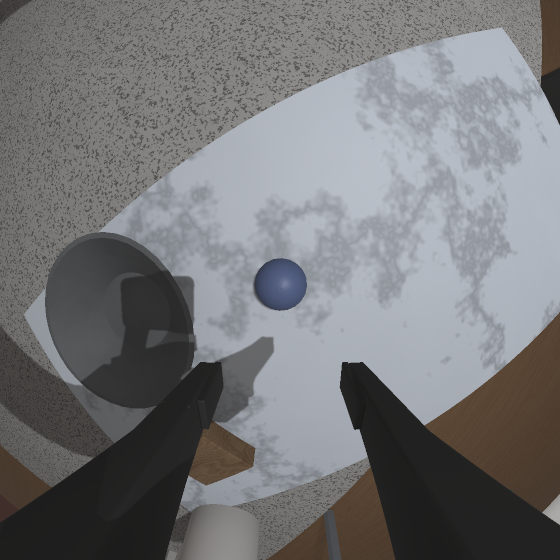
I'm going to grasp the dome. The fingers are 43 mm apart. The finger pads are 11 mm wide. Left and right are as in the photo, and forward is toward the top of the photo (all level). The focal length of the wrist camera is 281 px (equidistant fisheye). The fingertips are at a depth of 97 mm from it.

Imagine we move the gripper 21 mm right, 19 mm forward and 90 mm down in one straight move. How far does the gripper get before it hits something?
About 85 mm

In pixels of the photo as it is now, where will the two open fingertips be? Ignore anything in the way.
(280, 279) and (346, 279)

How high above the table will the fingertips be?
9 mm
